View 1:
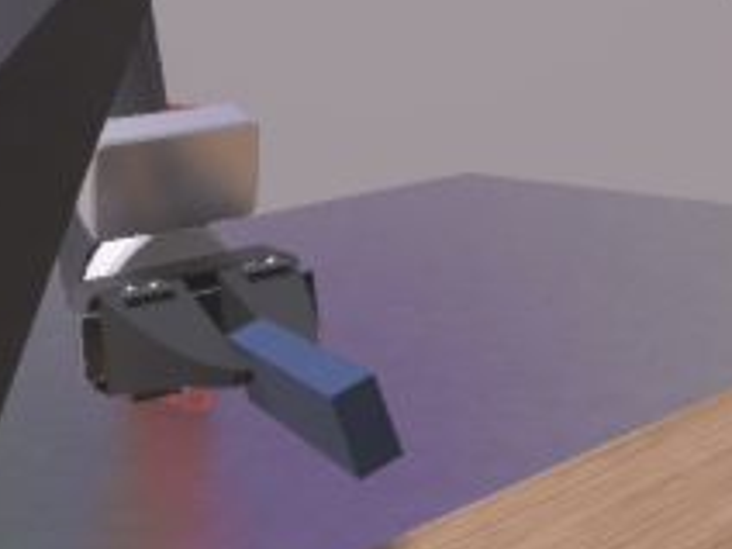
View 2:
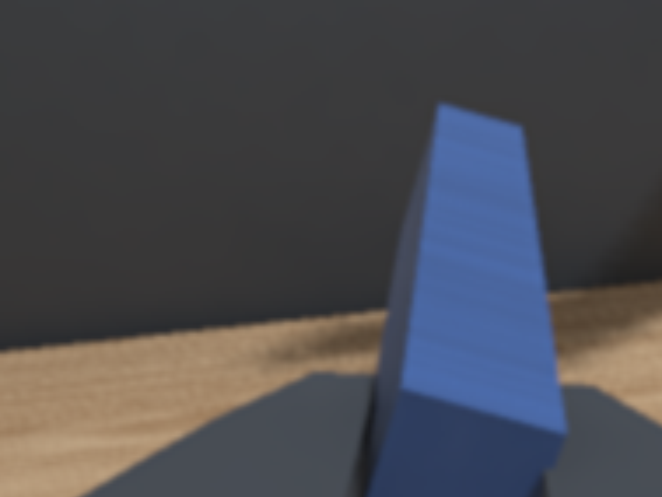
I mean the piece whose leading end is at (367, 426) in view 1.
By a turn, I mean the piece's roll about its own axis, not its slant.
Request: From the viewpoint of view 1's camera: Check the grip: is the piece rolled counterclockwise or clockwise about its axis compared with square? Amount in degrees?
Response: counterclockwise, 14 degrees

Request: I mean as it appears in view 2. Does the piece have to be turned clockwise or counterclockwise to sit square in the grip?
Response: counterclockwise
